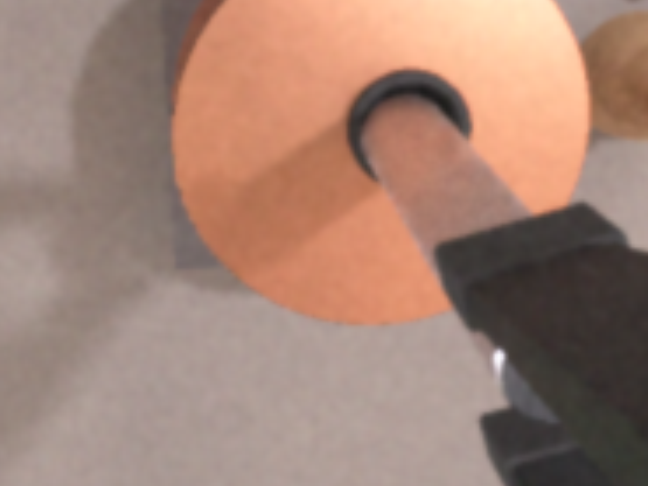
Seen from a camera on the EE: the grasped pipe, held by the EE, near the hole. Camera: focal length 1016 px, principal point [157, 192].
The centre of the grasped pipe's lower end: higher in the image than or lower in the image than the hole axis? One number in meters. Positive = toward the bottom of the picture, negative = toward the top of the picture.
0.0007

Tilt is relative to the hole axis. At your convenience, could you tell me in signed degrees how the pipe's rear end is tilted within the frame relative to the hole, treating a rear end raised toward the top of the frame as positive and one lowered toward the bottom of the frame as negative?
-4°

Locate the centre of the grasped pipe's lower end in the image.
[403, 136]

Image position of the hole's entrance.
[410, 131]

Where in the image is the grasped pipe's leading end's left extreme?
[361, 136]

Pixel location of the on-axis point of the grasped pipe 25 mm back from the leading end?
[428, 169]

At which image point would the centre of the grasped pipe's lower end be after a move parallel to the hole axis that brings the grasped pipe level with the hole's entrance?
[402, 134]

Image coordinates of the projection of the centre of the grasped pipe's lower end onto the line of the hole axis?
[412, 133]
